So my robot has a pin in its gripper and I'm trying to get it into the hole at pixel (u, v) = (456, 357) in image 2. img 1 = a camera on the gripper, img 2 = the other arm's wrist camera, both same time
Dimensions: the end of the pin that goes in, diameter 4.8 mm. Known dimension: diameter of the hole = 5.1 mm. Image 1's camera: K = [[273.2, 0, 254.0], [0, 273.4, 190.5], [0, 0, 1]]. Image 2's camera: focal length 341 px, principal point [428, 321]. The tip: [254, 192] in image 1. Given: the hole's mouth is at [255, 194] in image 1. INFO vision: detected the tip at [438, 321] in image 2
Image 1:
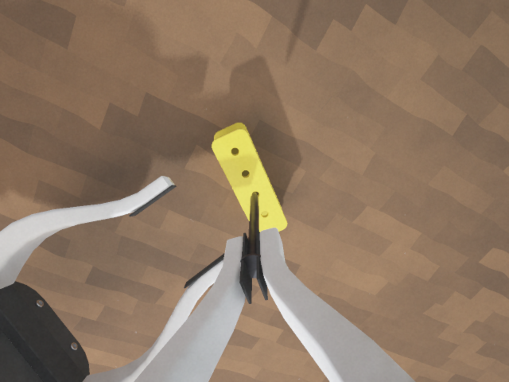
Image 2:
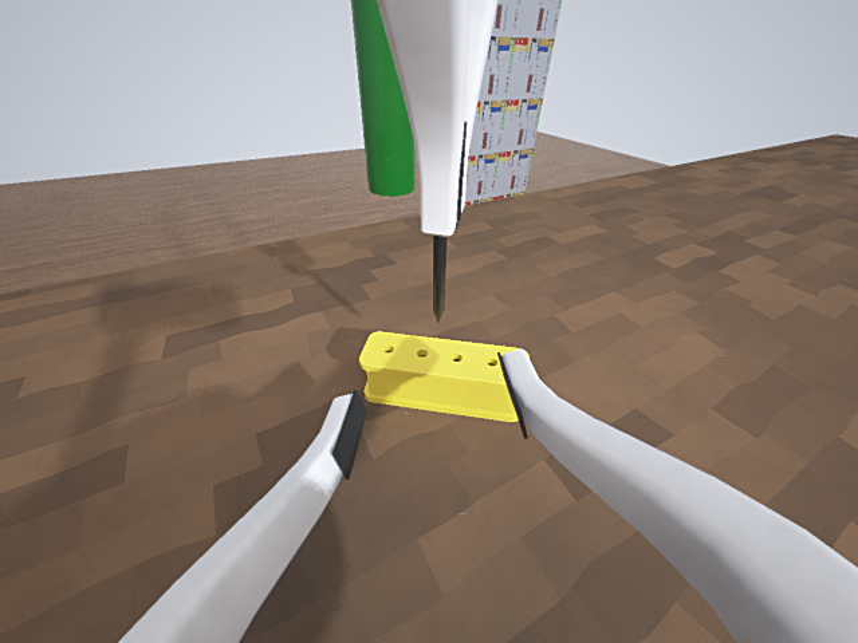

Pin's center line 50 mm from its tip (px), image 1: [253, 244]
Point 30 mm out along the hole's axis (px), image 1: [260, 216]
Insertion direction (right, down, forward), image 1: [-0.08, -0.38, 0.92]
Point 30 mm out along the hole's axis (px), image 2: [462, 303]
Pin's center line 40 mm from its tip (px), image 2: [440, 238]
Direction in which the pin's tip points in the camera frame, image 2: [0.00, 0.71, 0.70]
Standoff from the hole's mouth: 17.9 mm
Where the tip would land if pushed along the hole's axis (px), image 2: [436, 352]
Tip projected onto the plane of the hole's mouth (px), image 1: [252, 181]

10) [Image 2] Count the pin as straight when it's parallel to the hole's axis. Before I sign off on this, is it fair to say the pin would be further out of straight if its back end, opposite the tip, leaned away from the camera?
No

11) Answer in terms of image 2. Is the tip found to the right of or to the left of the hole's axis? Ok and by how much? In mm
Left, 9.1 mm

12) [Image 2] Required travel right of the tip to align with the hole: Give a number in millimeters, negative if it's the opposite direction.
9.1

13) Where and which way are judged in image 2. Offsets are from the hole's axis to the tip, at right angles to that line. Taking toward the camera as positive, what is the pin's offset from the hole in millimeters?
-2.3 mm
